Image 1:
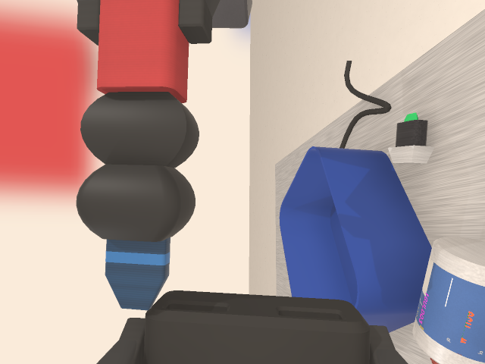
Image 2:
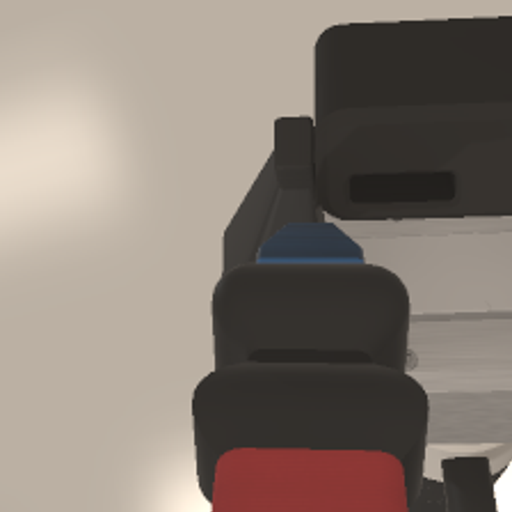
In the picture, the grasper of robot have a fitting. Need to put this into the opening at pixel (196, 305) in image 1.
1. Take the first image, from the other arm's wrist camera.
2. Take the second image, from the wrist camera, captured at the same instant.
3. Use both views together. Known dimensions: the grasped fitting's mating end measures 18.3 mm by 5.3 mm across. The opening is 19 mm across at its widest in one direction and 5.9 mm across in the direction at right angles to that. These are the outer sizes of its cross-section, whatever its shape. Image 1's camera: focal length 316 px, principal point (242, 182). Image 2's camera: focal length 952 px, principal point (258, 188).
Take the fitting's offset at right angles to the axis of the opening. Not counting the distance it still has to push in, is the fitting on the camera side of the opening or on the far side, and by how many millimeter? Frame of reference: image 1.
On the camera side, 2 mm.

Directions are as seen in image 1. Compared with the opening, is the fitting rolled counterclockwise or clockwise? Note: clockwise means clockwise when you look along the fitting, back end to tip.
Clockwise

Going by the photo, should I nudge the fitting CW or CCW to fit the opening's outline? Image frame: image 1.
Nudge it 3° CCW.

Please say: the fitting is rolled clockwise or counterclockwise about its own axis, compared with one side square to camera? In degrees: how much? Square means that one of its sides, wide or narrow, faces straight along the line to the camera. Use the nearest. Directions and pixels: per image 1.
Clockwise, 25 degrees

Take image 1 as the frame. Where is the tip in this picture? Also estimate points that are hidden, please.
(136, 307)

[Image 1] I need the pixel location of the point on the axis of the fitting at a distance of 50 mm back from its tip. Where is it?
(142, 139)

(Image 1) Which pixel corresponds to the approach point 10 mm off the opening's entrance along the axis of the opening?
(197, 273)

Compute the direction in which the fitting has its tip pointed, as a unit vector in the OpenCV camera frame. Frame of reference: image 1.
[-0.03, 1.00, -0.02]

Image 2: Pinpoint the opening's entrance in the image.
(402, 190)

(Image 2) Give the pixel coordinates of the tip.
(310, 228)

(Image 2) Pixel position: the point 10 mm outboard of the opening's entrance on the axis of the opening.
(407, 220)

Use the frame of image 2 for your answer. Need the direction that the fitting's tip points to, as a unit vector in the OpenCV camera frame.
[0.05, -0.50, 0.86]

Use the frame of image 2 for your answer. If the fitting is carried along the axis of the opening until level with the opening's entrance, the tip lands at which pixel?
(310, 225)

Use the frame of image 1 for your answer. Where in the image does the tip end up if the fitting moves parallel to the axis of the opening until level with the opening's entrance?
(136, 310)
